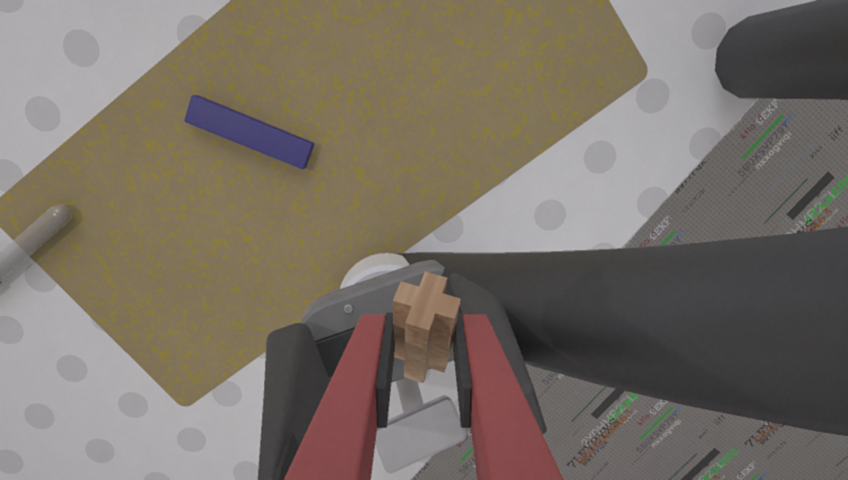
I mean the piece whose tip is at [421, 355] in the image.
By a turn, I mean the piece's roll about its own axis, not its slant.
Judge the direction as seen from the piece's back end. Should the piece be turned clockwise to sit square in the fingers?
No
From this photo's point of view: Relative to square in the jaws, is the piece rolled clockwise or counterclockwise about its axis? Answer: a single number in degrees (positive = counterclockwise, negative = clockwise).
-18
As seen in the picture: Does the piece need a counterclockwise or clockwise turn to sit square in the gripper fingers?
Counterclockwise
